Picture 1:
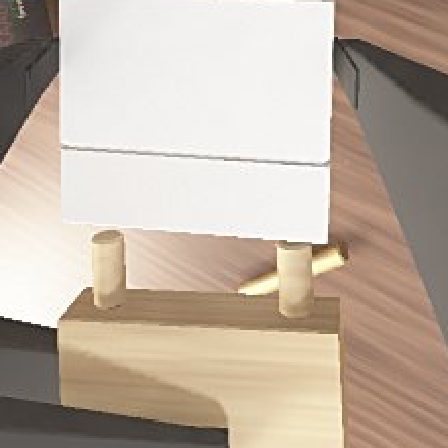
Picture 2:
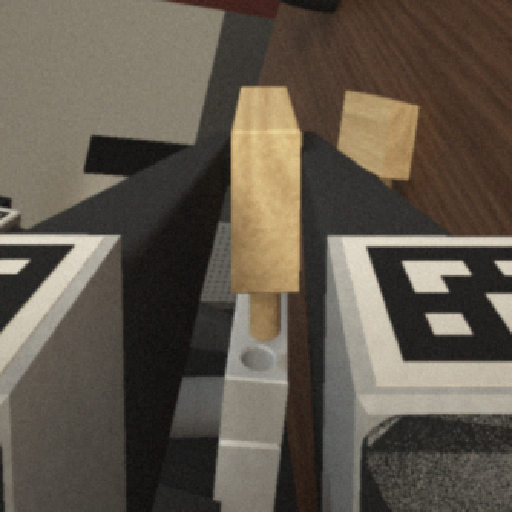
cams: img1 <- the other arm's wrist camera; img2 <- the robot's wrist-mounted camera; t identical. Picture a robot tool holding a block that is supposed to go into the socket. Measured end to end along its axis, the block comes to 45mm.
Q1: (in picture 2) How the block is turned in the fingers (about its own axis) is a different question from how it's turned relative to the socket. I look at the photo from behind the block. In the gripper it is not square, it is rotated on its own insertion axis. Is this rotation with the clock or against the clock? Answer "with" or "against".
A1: against
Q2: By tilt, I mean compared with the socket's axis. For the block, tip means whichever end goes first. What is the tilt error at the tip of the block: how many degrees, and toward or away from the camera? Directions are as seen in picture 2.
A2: 4° toward the camera
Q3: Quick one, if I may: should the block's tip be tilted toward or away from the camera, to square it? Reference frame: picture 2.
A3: Away
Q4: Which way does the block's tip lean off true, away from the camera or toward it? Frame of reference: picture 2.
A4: Toward
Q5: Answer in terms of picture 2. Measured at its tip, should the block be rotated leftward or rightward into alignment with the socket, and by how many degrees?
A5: Leftward, 5°
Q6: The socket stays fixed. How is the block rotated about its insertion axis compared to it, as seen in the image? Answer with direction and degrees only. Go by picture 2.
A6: counterclockwise 3 degrees
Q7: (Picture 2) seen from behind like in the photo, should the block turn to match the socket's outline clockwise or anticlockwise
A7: clockwise
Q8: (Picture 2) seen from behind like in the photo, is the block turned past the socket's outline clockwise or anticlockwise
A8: anticlockwise
